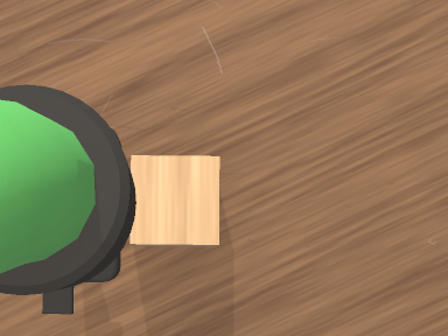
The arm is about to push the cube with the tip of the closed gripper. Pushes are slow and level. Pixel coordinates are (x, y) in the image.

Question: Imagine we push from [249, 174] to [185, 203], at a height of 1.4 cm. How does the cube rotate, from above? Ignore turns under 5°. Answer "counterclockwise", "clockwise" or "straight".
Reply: straight
